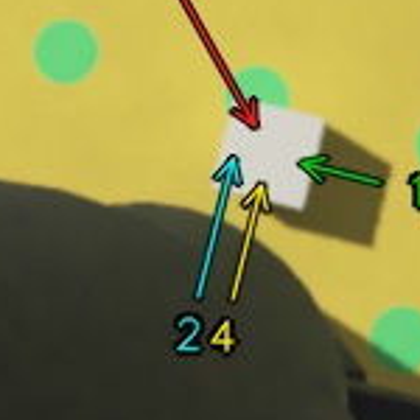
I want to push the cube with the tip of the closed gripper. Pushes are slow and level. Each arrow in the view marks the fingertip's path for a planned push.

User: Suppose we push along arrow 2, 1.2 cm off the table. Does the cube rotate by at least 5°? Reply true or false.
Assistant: true

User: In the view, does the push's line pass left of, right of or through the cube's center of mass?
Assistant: Left of it

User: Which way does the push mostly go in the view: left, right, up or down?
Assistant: up
